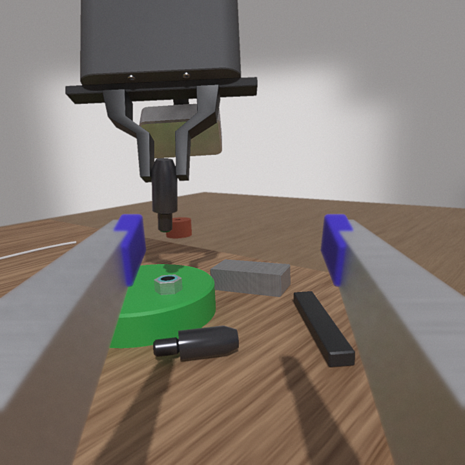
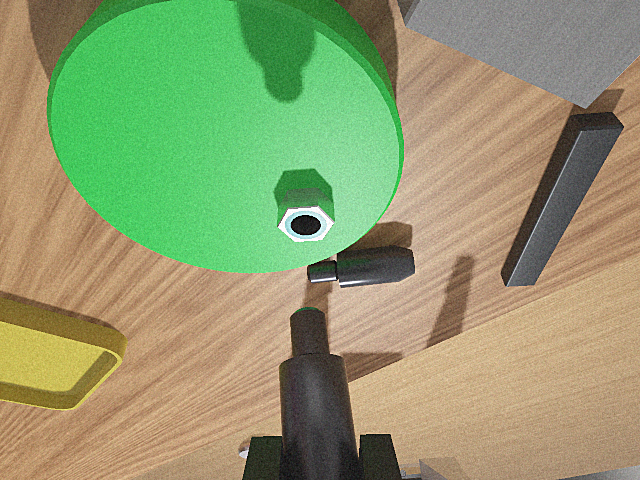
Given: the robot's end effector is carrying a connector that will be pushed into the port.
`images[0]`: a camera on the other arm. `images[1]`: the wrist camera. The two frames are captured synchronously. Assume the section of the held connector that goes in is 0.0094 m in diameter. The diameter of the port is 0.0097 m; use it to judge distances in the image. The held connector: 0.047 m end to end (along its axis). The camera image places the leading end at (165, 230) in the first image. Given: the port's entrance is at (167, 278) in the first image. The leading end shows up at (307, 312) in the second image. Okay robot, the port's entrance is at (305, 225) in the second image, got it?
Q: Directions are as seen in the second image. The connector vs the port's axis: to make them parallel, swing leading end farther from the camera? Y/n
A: yes

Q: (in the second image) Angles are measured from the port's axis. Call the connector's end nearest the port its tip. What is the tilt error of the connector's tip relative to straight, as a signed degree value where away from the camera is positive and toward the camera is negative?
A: -6°

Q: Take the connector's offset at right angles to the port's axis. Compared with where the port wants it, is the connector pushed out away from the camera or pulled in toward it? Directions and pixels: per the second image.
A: Pulled in

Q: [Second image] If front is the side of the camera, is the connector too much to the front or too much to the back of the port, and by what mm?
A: Too much to the front, 1 mm.

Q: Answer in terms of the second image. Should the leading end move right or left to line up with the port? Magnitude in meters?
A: 0.001 m left

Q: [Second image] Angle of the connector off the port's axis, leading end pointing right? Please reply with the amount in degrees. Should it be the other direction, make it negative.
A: -5

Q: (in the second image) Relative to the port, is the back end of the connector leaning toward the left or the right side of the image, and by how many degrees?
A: Toward the right side, 5 degrees
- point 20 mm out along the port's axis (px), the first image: (165, 249)
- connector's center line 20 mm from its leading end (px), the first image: (164, 201)
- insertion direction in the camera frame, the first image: [0.04, 0.98, 0.21]
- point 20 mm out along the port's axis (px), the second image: (305, 277)
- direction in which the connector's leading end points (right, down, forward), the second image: [-0.10, -0.82, 0.56]
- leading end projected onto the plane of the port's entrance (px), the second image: (307, 222)
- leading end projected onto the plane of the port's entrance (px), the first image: (169, 277)
